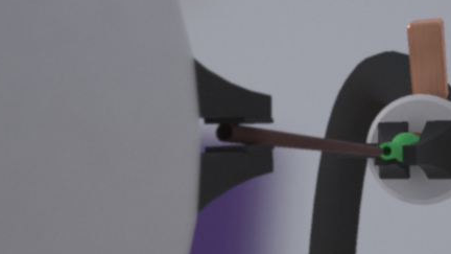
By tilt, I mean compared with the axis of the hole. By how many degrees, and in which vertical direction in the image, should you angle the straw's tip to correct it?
4° up
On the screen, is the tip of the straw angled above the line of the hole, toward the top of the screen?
No
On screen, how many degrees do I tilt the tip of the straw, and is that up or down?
4°, up
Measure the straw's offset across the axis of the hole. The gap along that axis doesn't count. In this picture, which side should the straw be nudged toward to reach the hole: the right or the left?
It should be nudged toward the right.
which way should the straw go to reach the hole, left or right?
right
